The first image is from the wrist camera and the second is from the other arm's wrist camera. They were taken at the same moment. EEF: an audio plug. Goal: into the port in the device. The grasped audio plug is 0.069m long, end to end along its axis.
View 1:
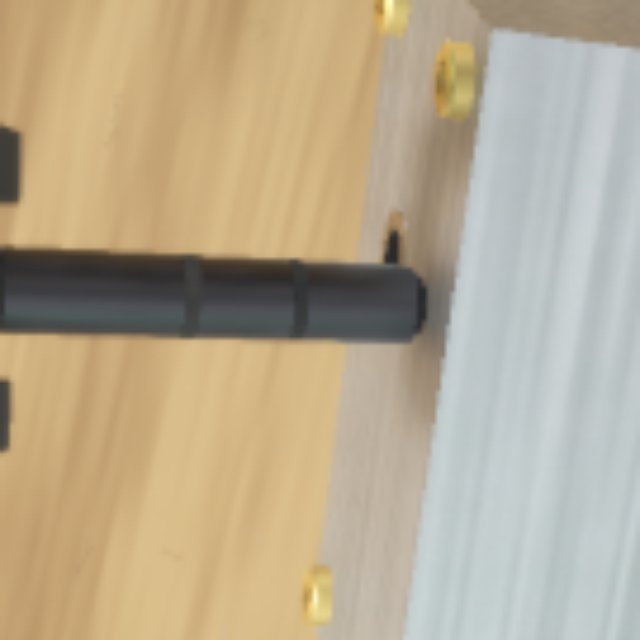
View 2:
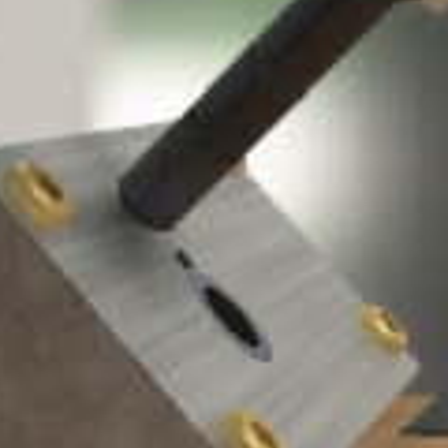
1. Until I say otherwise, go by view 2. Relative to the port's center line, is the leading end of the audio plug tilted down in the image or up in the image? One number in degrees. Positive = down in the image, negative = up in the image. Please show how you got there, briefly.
Leading end at (138, 211)
20 mm back along its center line: (301, 45)
If it were straight, that would be at (307, 53)
The difference has a component of 9.9 px up in the image
At about 12.02 px/mm, that's 9.9 / 12.02 = 0.8 mm
Its rear end leans asin(0.8 / 20) = 2° that way, so its leading end points down in the image
=> 2

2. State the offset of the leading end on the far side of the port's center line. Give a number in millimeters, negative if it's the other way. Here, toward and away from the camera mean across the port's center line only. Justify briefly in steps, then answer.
View 2: leading end at (138, 211), port at (230, 316)
View 1: leading end at (419, 305), port at (392, 267)
Let g be the gap along the axis, d the offset away from view 2's camera, and s the offset downward in view 2
s ≈ -11.9 mm
In view 2 it looks 0.1 mm out along the axis: 0.96 g + 0.27 d + 0.01 s = 0.1
In view 1 it looks 2.9 mm across the axis (down is positive): 0.97 d - 0.25 s = 2.9
Solving: g = 0.2 mm, d = -0.1 mm
=> -0.1

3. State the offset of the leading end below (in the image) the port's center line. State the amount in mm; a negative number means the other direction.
-11.9

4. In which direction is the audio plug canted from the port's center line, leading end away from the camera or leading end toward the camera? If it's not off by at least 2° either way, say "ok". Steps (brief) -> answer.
Leading end at (138, 211)
20 mm back along its center line: (301, 45)
If it were straight, that would be at (307, 53)
The difference has a component of 0.4 px away from the camera
At about 1.89 px/mm, that's 0.4 / 1.89 = 0.2 mm
Its rear end leans asin(0.2 / 20) = 1° that way, so its leading end points toward the camera
=> ok
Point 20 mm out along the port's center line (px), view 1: (131, 250)
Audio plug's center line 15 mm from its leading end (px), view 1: (215, 297)
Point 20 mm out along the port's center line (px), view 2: (403, 160)
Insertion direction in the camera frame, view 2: [-0.71, 0.67, 0.22]
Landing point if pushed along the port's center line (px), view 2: (136, 213)
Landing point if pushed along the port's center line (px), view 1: (422, 305)
